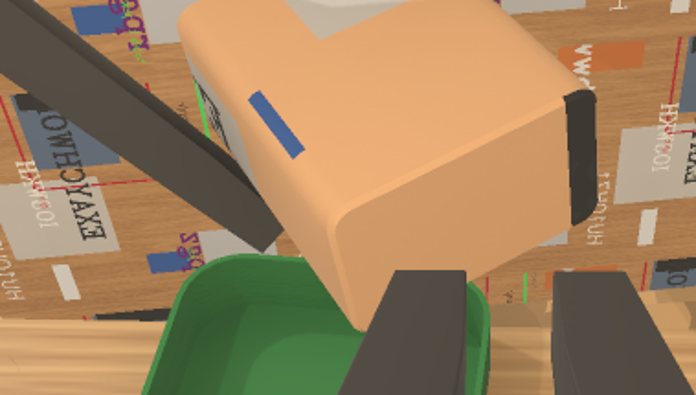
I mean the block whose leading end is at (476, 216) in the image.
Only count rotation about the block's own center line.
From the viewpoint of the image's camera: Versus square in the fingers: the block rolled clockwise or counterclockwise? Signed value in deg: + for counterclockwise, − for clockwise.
-31
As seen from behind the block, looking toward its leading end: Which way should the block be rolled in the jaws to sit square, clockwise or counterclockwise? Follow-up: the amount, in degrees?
31° clockwise
